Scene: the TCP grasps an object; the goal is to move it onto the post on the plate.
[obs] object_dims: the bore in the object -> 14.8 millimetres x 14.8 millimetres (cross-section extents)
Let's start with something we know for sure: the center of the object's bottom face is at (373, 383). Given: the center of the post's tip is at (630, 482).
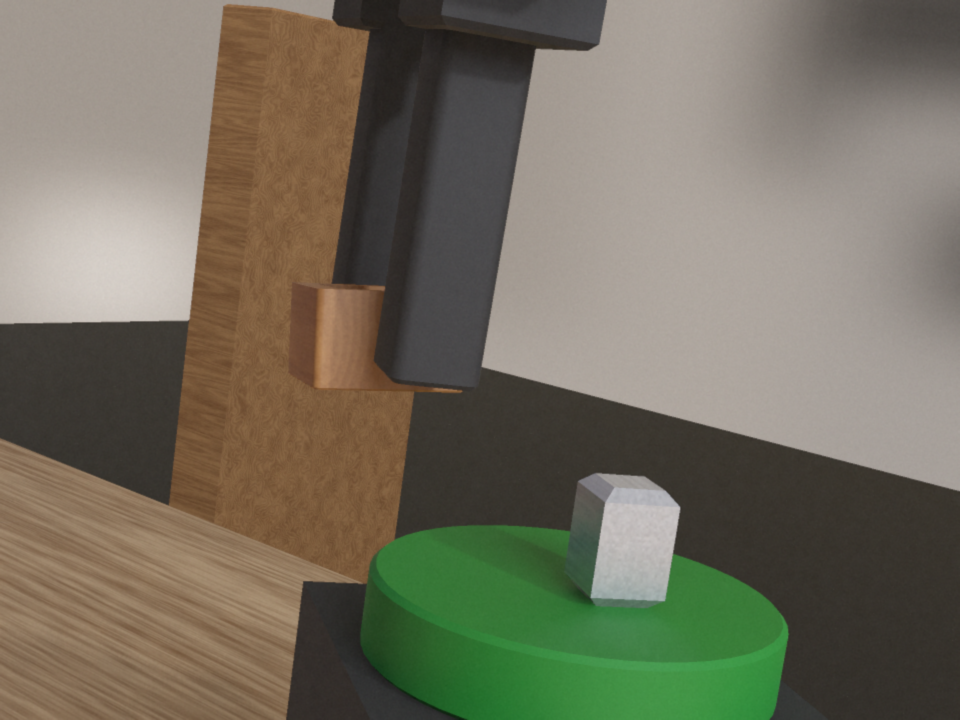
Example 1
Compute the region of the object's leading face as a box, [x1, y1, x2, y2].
[286, 373, 465, 392]
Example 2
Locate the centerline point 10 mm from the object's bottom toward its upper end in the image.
(376, 316)
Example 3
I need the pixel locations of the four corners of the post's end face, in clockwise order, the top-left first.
(595, 473), (644, 476), (665, 490), (614, 487)
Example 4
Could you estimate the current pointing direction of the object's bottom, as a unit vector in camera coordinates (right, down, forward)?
[-0.05, 1.00, 0.08]
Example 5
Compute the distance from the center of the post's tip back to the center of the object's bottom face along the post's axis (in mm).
12.7 mm
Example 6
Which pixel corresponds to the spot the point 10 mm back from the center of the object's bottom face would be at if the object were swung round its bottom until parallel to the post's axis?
(381, 316)
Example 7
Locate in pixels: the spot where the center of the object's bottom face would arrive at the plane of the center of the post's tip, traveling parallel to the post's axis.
(362, 465)
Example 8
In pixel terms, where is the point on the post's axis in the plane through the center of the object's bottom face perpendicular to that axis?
(642, 404)
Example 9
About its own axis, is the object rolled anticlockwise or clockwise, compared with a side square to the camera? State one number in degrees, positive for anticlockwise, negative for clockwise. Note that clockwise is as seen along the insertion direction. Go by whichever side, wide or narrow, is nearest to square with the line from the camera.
13.1
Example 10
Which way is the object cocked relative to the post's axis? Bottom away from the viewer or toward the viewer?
Toward
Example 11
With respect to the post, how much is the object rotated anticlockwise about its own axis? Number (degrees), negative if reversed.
0.7
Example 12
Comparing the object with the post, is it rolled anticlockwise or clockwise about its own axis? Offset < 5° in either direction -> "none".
none
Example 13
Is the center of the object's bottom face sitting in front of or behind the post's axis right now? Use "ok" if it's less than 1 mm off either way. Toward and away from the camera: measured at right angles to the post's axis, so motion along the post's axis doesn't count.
In front
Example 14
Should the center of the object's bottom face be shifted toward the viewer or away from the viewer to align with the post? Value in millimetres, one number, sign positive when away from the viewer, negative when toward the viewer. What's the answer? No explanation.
15.3
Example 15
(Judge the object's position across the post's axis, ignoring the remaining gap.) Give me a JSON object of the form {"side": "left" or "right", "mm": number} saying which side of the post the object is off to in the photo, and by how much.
{"side": "left", "mm": 41.3}
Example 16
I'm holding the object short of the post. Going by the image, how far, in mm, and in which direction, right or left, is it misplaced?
41.3 mm, left
